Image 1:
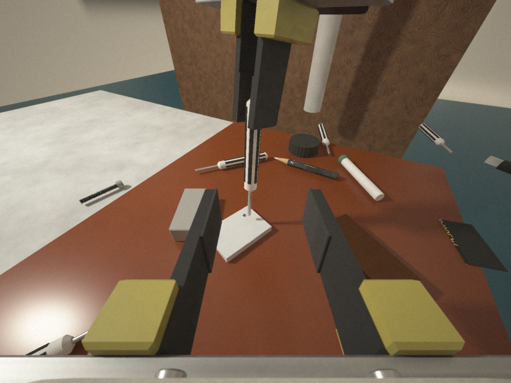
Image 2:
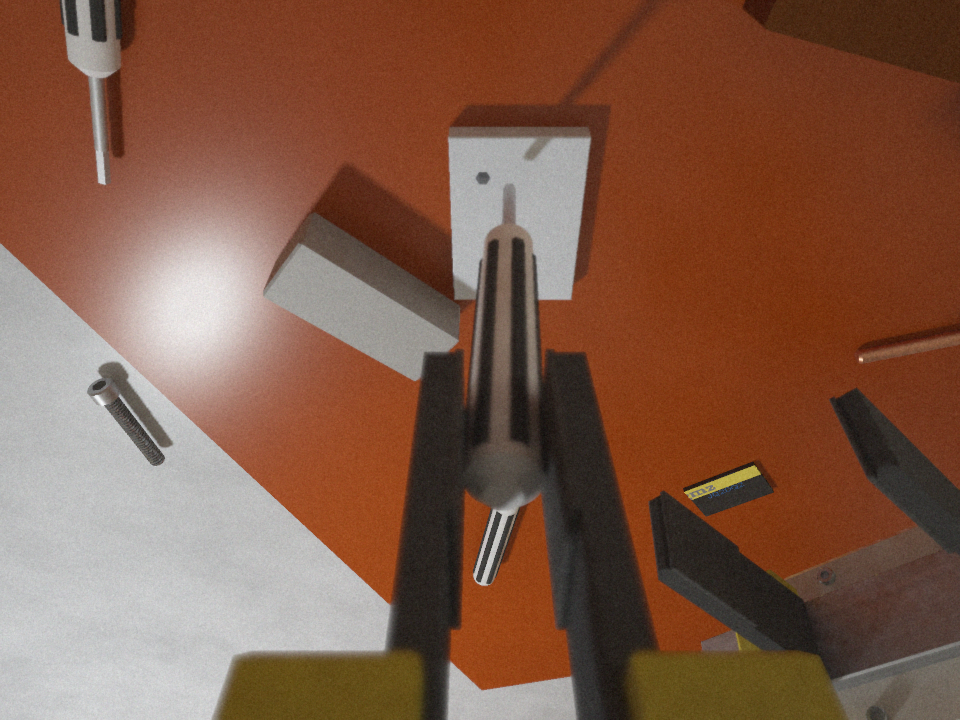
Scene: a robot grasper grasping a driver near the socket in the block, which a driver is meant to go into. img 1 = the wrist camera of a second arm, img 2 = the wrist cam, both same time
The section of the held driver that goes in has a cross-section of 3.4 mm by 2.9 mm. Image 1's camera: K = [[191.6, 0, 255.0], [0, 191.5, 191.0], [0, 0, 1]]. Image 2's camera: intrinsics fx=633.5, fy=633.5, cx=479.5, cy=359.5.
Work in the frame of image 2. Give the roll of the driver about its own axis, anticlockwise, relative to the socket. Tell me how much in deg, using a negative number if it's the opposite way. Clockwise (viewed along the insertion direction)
0.0
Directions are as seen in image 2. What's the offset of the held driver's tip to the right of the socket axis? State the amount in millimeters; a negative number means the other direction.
+7.0
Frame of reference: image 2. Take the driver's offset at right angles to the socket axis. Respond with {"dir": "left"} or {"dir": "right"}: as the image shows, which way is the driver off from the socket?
{"dir": "right"}
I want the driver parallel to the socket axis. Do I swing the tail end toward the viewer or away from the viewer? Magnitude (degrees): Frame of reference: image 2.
5.6° away
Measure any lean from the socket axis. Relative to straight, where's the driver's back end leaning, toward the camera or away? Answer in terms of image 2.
It's leaning toward the camera.
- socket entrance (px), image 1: (244, 215)
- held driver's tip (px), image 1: (249, 214)
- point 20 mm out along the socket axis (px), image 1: (244, 201)
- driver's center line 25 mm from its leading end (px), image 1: (250, 194)
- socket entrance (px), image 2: (482, 178)
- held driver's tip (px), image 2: (509, 188)
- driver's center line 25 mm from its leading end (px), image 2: (508, 230)
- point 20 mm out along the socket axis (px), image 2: (483, 215)
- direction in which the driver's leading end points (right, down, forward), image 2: [0.05, -0.60, 0.80]
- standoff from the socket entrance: 6.5 mm
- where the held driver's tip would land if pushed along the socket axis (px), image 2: (508, 177)
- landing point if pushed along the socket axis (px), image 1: (249, 219)
